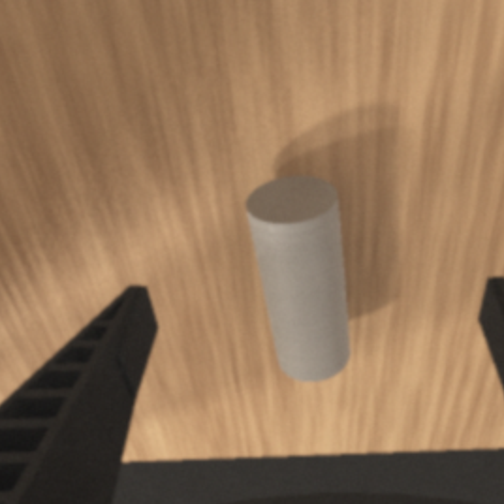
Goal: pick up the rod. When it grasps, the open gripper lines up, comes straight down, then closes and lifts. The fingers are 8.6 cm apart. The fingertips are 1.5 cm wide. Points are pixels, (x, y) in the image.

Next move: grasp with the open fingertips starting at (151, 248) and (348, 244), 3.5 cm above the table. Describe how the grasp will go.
It slips out as the fingers close.
